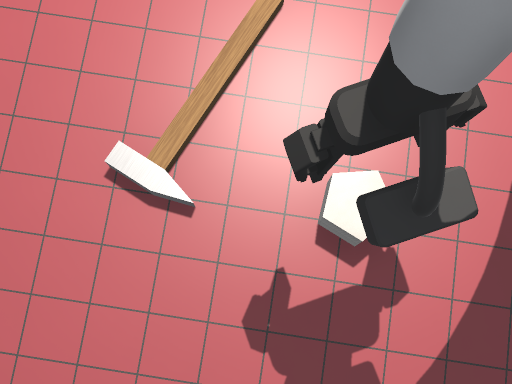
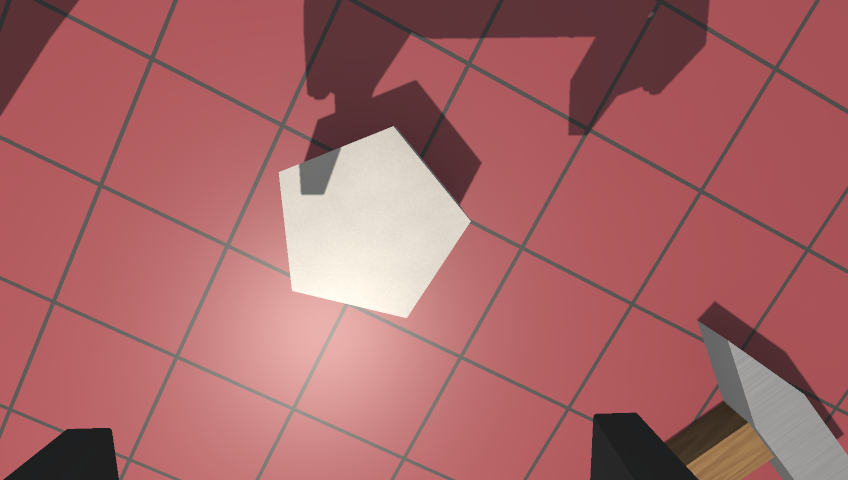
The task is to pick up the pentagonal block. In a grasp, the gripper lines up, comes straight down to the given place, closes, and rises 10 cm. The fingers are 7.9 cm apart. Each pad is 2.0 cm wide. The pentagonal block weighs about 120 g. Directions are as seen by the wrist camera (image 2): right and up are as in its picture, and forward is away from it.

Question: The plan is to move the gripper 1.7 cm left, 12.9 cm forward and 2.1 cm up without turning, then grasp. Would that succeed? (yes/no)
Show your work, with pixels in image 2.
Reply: Open fingertips: (256, 287) and (451, 283)
Their height above the table: 1.9 cm
Way in: clear.
The fingers overlap it by 2.4 cm from their tips.
Width at the pads: 5.1 cm
Once gripped, the pads press on it about 20° from head-on.
Weight: about 120 g
Center of mass: (372, 218), 2.6 cm horizontally from the middle of where it's gripped
The pads can hold that.
Answer: yes
